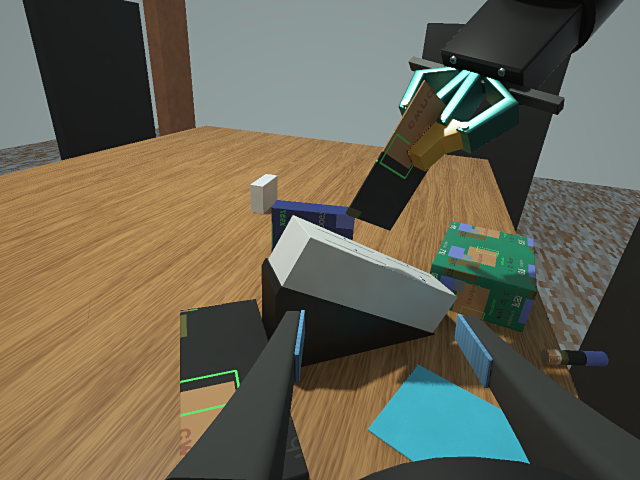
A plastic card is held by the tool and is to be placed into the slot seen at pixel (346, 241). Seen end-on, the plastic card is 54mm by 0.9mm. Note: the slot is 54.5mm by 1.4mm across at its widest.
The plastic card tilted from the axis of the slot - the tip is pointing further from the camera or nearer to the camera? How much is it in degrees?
0°
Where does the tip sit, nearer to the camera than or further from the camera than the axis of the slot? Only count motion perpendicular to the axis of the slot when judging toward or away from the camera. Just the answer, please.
nearer
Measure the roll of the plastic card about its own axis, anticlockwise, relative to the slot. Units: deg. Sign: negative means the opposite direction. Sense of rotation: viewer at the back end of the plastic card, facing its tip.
19
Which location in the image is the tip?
(369, 223)
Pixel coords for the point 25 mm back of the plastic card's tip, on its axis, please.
(389, 189)
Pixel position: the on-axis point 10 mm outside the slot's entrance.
(354, 229)
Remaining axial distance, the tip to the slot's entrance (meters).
0.0209 m
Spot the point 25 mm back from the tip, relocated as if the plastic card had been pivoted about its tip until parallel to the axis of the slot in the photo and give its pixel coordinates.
(389, 189)
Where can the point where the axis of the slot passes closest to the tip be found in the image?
(362, 216)
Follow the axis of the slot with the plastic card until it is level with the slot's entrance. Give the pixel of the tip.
(353, 249)
